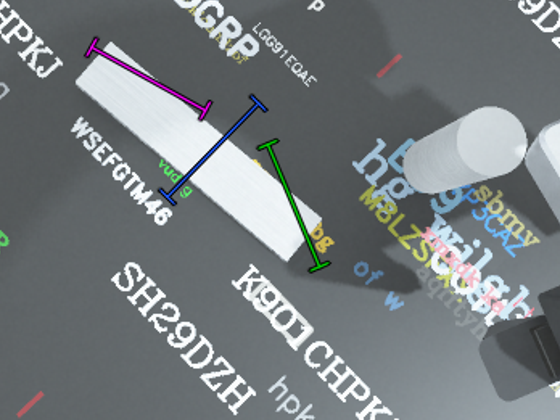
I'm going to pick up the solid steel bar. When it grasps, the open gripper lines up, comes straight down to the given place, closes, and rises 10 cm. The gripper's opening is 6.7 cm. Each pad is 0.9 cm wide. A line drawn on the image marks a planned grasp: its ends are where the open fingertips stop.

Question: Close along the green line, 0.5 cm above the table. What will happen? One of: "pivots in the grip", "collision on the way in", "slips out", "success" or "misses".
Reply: slips out
